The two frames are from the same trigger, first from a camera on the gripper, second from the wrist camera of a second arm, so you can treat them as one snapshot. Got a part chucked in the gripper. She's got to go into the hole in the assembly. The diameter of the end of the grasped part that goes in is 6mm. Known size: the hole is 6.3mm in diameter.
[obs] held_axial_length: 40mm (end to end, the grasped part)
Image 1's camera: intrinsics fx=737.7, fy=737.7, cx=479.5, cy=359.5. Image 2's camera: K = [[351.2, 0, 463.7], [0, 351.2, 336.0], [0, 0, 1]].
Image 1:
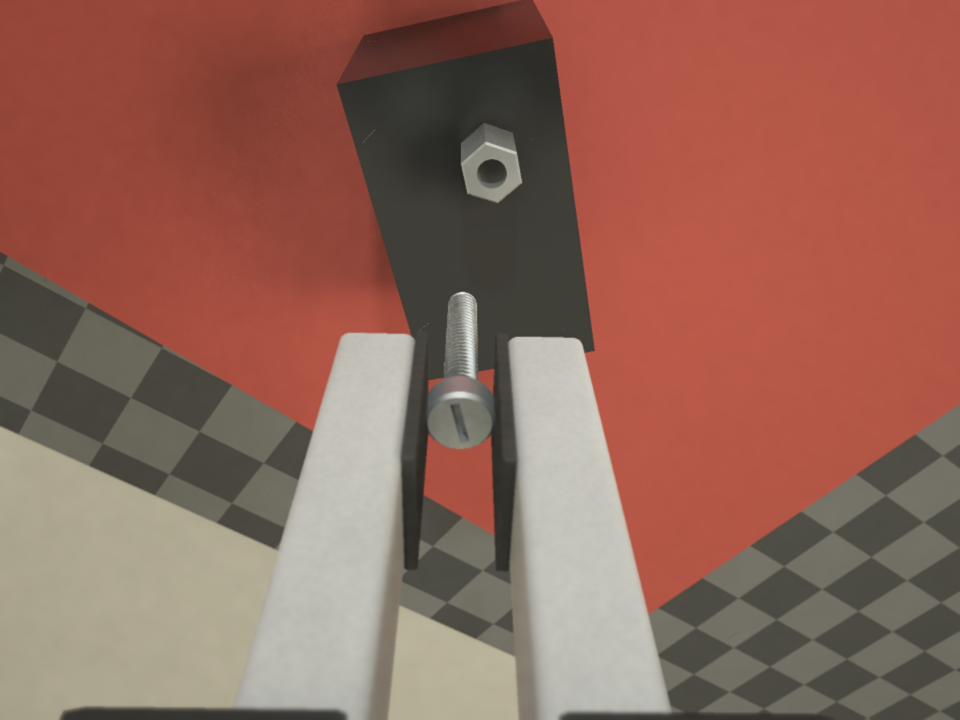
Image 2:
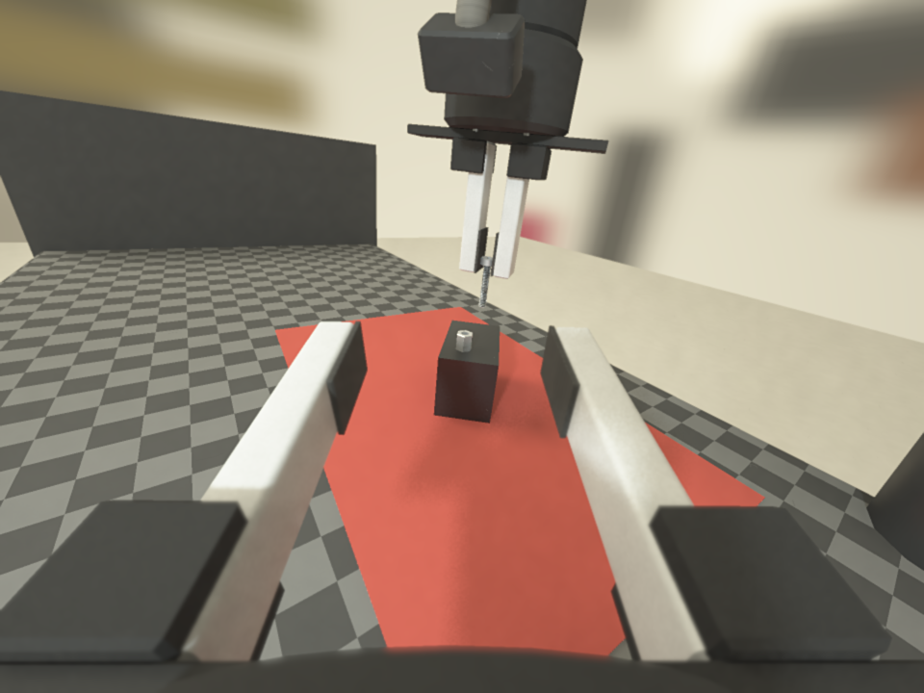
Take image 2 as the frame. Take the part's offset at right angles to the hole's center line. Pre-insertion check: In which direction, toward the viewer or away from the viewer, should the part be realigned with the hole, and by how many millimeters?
Toward the viewer, 19.1 mm
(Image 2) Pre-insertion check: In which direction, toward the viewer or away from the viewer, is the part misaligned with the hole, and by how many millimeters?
Away from the viewer, 19.1 mm
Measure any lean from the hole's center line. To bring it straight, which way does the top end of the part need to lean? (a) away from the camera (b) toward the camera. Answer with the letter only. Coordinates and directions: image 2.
a
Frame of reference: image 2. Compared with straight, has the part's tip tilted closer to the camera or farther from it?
Farther from the camera.
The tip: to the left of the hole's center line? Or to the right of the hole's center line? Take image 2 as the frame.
Right
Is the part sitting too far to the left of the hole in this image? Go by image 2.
No
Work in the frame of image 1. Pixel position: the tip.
x=462, y=304
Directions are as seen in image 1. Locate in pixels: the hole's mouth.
x=491, y=174
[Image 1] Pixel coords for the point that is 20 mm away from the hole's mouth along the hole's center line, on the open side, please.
x=495, y=211
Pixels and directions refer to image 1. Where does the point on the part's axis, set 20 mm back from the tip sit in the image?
x=461, y=356
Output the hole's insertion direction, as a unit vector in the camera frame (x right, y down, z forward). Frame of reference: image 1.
[-0.02, -0.56, 0.83]
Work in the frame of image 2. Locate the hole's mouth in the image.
x=465, y=333
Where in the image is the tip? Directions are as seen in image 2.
x=482, y=306
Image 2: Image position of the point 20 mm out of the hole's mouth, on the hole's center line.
x=467, y=309
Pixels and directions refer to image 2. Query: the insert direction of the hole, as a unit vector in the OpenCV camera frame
[-0.10, 0.91, 0.41]
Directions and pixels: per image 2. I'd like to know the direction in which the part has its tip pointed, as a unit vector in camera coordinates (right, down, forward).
[-0.10, 0.89, 0.44]
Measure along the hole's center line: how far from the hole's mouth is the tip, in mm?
17.3 mm
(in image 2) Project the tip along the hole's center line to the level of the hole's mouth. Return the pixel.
x=479, y=325
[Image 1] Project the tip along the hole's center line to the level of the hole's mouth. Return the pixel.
x=462, y=265
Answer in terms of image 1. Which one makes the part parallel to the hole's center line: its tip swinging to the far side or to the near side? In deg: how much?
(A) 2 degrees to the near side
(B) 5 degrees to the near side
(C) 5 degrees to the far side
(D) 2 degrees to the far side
A
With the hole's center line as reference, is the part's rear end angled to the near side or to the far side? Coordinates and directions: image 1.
Near side
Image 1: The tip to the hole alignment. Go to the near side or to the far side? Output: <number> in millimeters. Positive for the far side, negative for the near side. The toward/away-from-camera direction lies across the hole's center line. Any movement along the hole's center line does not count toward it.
-20.9
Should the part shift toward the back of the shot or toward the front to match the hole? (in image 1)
Toward the front
